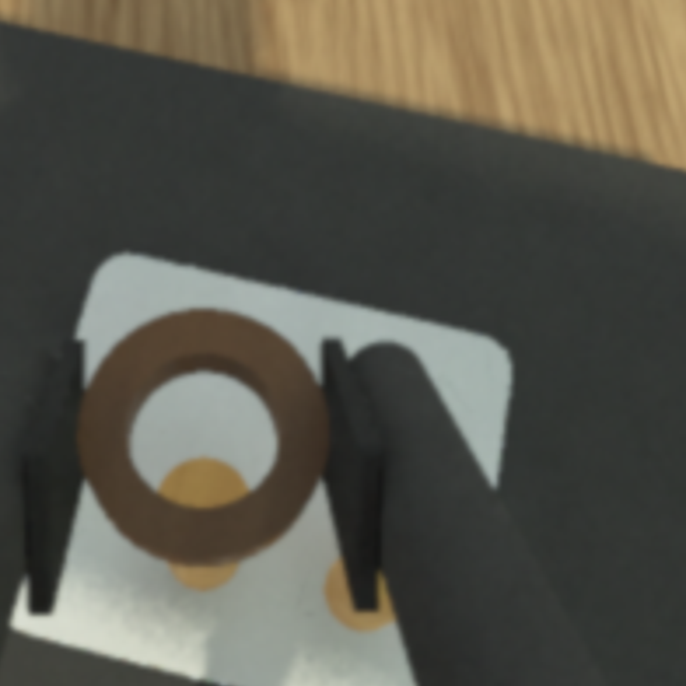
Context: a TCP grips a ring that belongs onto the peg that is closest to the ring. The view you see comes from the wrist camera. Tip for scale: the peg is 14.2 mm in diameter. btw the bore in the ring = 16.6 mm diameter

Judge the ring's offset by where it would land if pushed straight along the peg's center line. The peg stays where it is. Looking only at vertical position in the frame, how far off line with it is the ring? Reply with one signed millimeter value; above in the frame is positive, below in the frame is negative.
+0.8 mm
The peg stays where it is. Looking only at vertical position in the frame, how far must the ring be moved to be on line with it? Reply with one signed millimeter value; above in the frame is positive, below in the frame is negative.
-0.8 mm
